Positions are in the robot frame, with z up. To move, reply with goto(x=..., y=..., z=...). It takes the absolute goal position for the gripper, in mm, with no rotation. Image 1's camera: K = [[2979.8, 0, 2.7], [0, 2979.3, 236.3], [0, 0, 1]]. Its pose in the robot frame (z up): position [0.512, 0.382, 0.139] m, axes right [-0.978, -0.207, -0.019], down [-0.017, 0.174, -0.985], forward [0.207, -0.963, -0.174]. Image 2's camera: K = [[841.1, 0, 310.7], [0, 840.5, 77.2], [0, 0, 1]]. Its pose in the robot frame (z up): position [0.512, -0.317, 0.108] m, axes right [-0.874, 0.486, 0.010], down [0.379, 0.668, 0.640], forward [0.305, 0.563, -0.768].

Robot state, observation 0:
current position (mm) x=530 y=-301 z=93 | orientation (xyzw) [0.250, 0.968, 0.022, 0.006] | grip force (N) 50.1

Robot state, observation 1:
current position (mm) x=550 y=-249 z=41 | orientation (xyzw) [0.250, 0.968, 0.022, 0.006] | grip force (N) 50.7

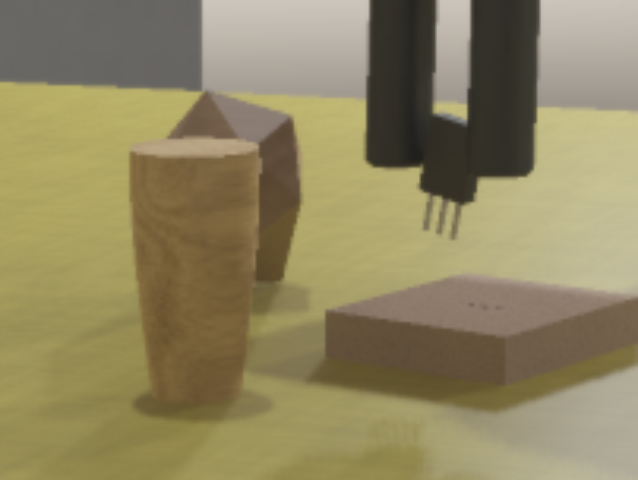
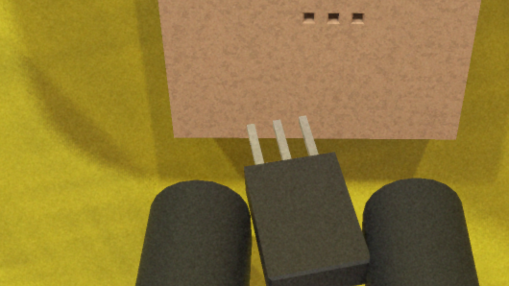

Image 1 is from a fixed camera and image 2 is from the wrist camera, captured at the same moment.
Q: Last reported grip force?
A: 50.7 N
